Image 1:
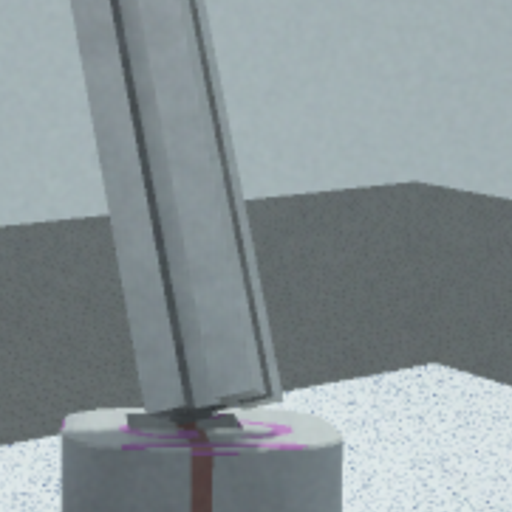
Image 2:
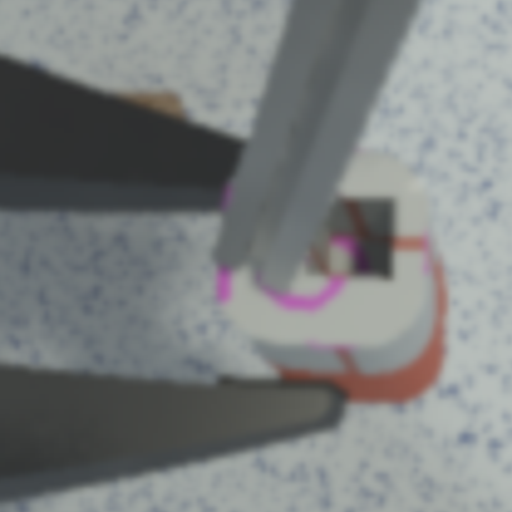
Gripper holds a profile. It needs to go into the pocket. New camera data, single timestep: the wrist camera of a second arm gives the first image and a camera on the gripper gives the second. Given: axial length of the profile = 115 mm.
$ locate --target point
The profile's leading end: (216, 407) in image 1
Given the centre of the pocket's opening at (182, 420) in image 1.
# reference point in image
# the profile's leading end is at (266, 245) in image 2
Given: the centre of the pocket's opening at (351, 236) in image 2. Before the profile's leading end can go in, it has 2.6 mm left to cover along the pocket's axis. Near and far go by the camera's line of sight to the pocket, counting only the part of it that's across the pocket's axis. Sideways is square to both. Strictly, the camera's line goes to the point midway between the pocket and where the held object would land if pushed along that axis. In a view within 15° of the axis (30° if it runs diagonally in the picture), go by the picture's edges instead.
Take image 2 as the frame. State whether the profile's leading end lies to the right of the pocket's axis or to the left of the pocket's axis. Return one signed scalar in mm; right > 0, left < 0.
-9.7
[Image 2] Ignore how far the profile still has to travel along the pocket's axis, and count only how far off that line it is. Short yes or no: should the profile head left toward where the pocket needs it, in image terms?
No
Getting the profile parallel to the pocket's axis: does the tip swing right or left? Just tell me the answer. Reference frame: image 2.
right
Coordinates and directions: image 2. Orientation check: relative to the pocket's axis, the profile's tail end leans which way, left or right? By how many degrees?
right, 20.1°
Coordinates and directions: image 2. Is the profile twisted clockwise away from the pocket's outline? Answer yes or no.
Yes
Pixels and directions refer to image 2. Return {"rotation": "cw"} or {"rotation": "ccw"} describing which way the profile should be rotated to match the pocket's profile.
{"rotation": "ccw"}
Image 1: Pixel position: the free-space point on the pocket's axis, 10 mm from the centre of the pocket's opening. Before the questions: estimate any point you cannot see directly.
(183, 316)
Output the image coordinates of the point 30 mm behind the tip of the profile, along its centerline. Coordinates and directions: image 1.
(156, 93)
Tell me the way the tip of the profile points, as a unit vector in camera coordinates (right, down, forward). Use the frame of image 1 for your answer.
[0.17, 0.97, -0.16]
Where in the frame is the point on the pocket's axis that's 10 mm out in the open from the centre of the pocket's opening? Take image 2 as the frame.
(341, 213)
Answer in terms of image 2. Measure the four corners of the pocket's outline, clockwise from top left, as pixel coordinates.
(311, 194), (397, 197), (393, 279), (305, 275)
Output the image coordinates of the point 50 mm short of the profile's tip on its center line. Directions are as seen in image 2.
(350, 26)
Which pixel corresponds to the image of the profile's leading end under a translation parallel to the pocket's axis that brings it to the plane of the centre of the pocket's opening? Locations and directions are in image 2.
(269, 250)
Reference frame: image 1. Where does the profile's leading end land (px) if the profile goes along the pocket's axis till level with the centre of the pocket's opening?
(215, 436)
